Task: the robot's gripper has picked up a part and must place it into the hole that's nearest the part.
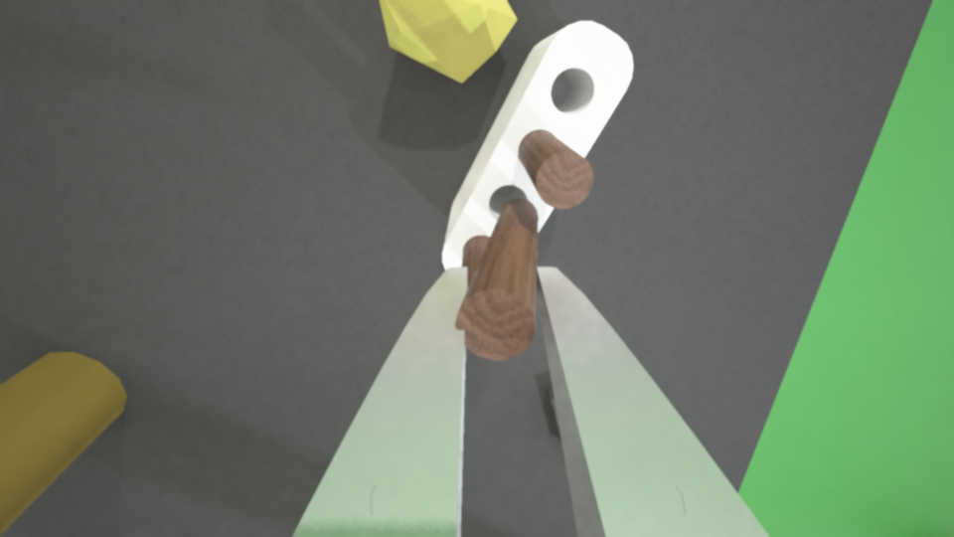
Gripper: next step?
Swing the part's rear end 7 deg to the right and 7 deg away from the viewer, pivoting on its tip. Shift the part 2.6 mm to the left and 5.9 mm toward the viewer. Then push it straight in.

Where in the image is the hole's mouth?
(508, 204)

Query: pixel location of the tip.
(519, 217)

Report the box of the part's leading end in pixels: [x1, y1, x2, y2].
[500, 198, 538, 235]

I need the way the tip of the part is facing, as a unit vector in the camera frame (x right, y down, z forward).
[0.14, -0.34, 0.93]

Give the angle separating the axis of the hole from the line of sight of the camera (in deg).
16 deg

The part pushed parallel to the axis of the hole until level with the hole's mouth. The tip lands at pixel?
(518, 216)
